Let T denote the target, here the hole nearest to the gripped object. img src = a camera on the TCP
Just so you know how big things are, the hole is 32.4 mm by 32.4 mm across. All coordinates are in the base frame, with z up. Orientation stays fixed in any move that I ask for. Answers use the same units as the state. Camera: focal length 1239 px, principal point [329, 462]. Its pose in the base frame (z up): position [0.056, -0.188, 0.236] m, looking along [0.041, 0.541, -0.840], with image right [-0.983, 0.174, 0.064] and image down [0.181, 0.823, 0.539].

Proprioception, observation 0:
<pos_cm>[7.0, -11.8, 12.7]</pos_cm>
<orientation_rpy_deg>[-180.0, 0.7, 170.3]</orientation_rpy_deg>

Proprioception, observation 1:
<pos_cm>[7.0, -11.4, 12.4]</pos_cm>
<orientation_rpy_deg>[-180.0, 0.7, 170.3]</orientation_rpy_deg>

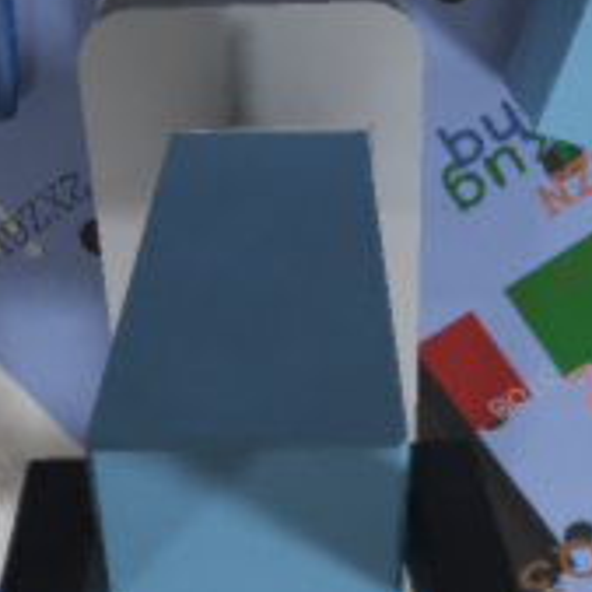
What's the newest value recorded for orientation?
[-180.0, 0.7, 170.3]
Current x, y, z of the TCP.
[7.0, -11.4, 12.4]
